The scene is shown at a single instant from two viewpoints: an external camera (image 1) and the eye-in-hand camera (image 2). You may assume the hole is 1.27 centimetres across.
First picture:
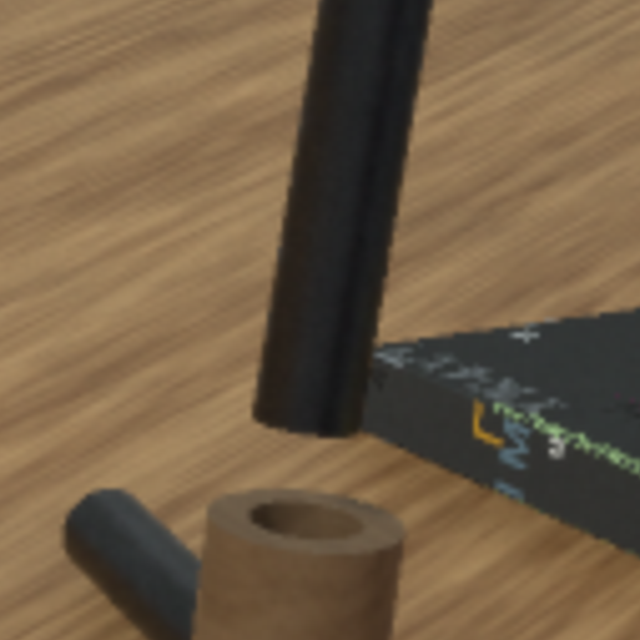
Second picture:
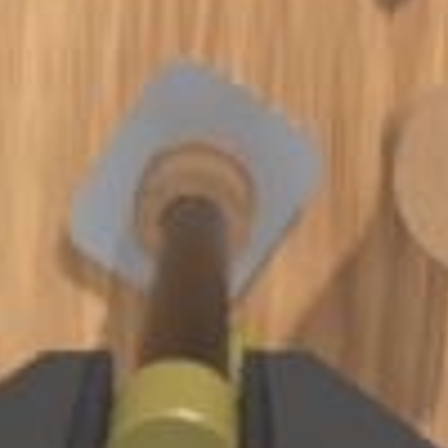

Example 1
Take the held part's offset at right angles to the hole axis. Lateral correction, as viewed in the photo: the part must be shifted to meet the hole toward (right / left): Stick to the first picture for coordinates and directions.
Right

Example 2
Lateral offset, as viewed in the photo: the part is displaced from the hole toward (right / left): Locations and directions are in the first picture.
Left

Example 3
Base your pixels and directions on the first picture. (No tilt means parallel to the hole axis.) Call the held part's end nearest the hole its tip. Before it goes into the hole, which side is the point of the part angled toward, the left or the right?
It's angled toward the left.

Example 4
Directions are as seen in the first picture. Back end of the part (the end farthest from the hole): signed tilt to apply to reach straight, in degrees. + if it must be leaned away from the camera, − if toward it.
-5°

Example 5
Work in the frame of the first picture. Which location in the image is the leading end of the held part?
(305, 423)

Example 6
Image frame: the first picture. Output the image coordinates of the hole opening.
(306, 520)

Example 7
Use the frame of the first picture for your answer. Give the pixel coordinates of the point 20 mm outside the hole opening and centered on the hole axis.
(327, 344)

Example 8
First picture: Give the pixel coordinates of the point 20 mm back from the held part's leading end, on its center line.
(335, 242)

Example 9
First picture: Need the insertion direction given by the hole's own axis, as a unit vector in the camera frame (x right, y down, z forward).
[-0.07, 0.92, 0.40]

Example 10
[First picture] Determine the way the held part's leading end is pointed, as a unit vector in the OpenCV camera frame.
[-0.12, 0.94, 0.32]

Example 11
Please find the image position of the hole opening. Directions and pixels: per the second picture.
(192, 227)

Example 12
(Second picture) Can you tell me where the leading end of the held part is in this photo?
(194, 227)

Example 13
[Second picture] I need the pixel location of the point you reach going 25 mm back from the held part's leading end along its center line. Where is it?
(190, 275)

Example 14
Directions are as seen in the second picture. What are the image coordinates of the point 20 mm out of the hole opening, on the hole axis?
(190, 250)

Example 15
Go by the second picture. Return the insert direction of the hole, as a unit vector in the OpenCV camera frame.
[0.00, -0.39, 0.92]

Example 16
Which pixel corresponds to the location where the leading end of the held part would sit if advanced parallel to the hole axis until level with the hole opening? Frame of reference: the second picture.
(196, 215)

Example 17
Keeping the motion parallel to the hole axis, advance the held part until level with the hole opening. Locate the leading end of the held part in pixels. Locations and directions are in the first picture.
(293, 524)

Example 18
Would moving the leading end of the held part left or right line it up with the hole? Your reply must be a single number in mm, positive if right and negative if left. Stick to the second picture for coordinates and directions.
-0.6

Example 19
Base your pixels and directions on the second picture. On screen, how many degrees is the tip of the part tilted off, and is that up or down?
6°, up

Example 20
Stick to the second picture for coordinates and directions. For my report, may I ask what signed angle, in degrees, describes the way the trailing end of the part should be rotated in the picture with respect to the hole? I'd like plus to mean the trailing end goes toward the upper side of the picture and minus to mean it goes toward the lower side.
+6°
